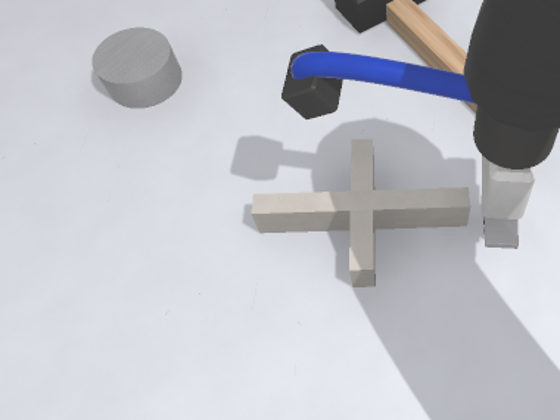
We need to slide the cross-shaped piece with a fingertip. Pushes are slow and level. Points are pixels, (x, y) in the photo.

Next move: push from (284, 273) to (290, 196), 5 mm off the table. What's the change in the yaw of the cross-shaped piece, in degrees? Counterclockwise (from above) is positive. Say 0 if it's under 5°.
-28
